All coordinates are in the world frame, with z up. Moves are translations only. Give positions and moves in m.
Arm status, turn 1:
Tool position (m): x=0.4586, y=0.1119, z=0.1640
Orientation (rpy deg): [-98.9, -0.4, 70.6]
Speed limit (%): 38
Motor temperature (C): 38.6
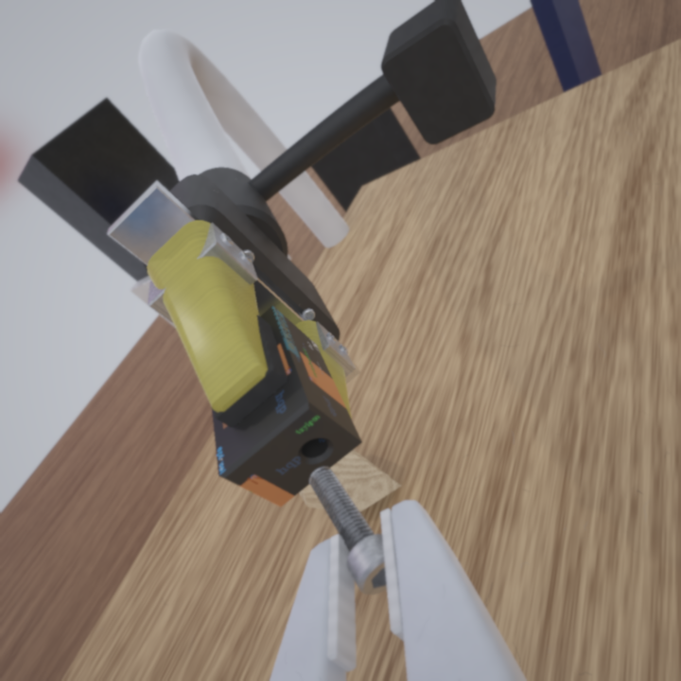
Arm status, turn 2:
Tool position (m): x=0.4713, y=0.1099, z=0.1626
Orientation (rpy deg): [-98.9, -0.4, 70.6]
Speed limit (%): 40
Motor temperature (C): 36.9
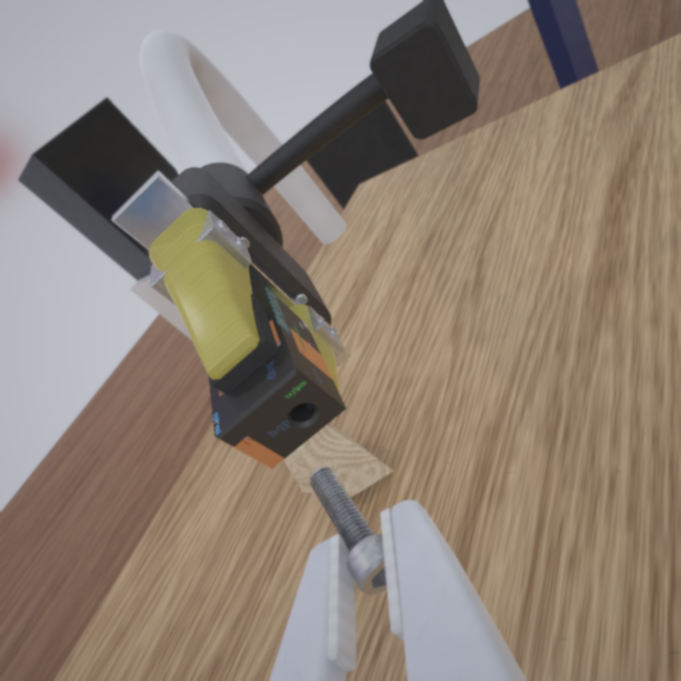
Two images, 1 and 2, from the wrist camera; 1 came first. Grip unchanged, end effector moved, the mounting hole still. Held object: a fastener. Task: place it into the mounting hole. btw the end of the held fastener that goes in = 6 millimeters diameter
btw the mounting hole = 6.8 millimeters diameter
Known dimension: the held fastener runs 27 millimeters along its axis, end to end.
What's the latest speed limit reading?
40%
